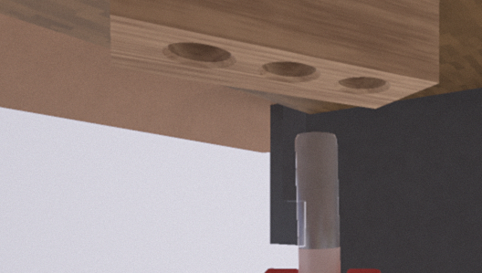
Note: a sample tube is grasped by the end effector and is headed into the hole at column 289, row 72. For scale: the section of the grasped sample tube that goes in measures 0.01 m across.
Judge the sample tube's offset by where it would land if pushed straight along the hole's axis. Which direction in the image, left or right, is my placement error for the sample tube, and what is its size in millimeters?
Right, 6 mm
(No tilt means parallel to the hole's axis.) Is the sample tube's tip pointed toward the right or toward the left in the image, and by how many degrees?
Toward the left, 1.7°
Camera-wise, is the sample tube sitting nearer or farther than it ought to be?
nearer
